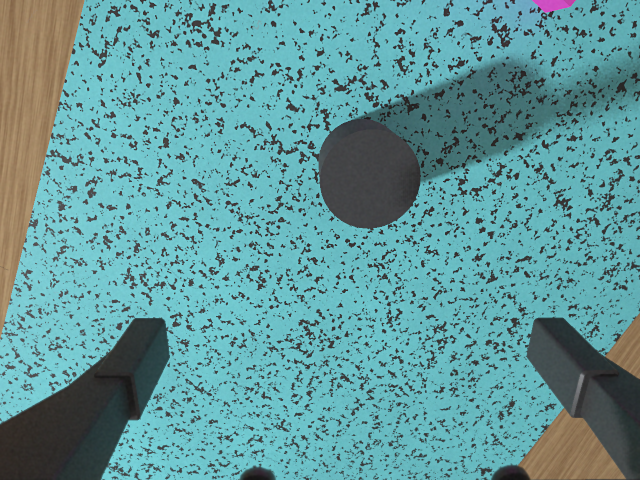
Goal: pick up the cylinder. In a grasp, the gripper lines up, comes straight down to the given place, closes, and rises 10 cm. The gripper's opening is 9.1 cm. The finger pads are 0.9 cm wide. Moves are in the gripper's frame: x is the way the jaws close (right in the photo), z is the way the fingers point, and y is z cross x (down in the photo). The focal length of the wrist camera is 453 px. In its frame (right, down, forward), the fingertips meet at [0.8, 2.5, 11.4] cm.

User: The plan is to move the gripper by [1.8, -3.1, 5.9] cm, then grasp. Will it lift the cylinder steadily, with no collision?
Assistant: Yes

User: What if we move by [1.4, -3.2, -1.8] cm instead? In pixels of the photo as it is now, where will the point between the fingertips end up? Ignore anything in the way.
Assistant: [437, 245]

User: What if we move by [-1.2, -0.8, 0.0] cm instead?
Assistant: [300, 309]

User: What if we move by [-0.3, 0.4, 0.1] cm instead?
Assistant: [338, 349]
